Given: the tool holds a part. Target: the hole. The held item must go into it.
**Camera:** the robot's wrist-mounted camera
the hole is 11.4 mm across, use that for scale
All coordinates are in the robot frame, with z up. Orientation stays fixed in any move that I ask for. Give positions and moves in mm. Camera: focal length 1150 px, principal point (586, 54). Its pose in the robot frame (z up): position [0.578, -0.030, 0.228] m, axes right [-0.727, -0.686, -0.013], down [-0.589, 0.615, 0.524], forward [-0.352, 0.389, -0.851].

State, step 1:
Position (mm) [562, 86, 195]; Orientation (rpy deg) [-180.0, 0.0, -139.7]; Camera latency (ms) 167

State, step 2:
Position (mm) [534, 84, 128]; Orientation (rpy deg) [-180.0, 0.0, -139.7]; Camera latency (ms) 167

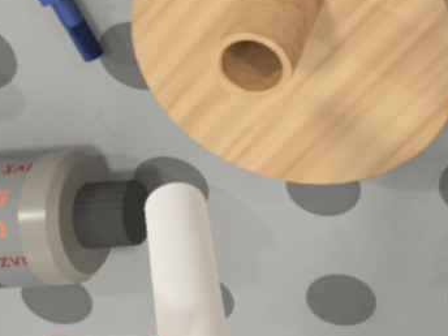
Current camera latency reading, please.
167 ms

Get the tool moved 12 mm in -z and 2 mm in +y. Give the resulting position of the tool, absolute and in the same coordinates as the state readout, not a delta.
[534, 86, 116]

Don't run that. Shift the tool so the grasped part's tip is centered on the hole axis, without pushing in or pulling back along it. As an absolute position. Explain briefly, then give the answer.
Now at [534, 84, 128]
Move by [-1, 1, 0]
x: 534 - 1 = 533
y: 84 + 1 = 85
z: 128 + 0 = 128
Answer: [533, 85, 128]
